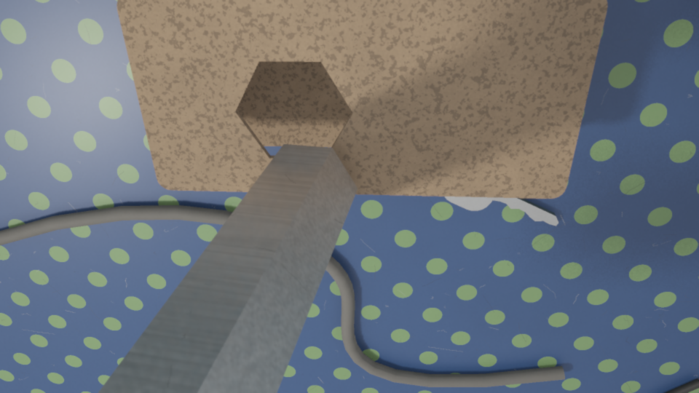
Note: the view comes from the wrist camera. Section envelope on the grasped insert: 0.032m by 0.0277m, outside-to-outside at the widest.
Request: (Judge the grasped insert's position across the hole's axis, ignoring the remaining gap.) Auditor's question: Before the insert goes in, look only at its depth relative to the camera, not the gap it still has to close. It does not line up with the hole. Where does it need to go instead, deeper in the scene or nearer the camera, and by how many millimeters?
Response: Nearer the camera, 20.8 mm
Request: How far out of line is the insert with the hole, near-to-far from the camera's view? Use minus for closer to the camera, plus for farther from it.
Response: +20.8 mm
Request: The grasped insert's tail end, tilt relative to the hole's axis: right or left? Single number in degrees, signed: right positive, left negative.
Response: -8
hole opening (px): (293, 112)
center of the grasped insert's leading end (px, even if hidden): (311, 182)
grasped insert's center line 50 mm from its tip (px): (257, 278)
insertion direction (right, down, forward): [0.07, -0.51, 0.85]
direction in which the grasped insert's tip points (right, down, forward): [0.21, -0.50, 0.84]
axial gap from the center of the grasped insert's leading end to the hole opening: 2.2 mm
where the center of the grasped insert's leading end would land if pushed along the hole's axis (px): (311, 179)
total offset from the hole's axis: 24.2 mm
